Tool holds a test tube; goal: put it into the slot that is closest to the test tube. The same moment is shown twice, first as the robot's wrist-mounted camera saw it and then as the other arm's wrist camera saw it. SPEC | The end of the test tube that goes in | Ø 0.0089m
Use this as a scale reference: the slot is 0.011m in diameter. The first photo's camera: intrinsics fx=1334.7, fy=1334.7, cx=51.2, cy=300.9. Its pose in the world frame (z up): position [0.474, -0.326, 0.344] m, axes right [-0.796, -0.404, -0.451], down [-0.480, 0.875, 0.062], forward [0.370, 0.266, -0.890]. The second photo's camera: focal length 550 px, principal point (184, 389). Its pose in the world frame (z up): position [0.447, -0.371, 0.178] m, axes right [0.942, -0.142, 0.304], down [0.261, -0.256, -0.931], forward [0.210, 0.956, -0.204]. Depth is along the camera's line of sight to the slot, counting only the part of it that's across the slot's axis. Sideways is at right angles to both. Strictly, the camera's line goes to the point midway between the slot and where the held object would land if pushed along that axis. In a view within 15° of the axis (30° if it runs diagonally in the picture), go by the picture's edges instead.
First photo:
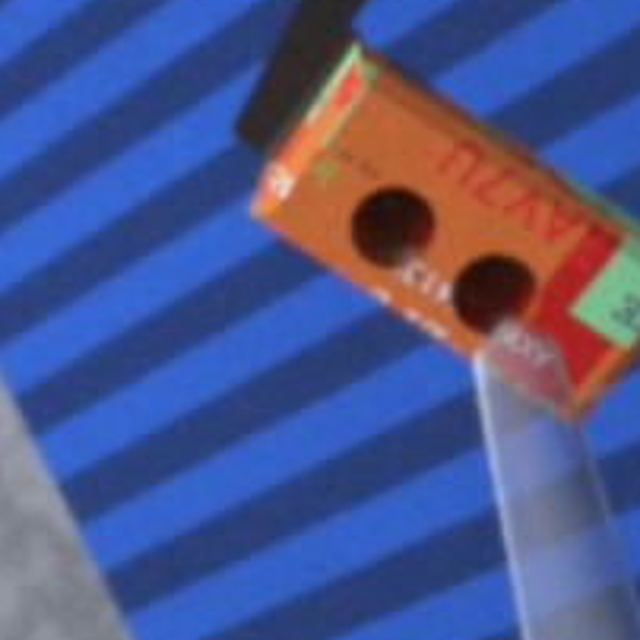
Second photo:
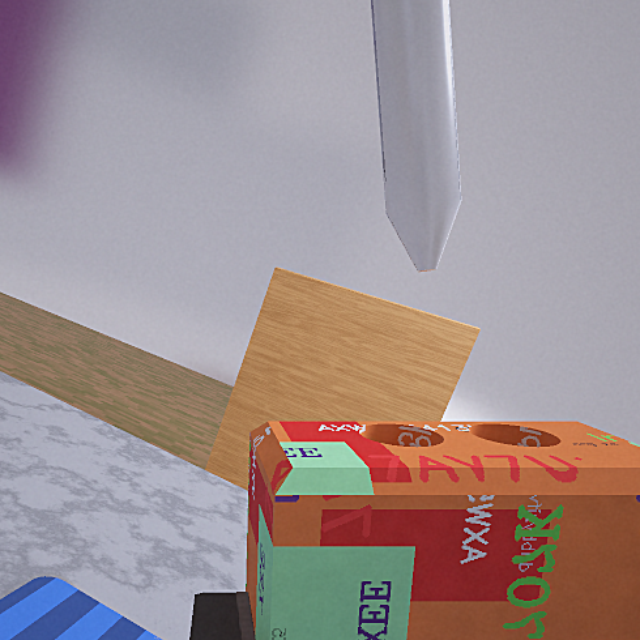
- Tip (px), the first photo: (509, 331)
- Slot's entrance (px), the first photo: (494, 295)
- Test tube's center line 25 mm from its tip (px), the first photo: (537, 443)
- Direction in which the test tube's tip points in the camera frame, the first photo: [0.20, -0.41, 0.89]
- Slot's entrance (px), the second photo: (400, 434)
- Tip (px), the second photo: (427, 270)
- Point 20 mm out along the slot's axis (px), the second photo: (413, 287)
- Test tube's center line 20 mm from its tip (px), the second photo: (416, 110)
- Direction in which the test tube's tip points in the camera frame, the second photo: [0.10, 0.99, 0.07]
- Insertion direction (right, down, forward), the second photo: [0.00, 0.98, 0.21]
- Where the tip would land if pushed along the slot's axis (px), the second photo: (412, 436)
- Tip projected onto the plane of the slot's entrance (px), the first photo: (489, 285)
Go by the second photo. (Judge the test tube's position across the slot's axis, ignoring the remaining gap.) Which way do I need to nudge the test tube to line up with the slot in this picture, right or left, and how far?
Left, 1.5 mm
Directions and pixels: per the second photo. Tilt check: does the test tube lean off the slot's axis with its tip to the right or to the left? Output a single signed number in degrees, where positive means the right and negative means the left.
8
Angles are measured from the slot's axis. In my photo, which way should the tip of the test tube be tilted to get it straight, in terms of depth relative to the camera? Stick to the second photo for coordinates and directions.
Away from the camera
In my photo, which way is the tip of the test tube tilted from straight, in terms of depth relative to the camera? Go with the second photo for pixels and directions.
Toward the camera
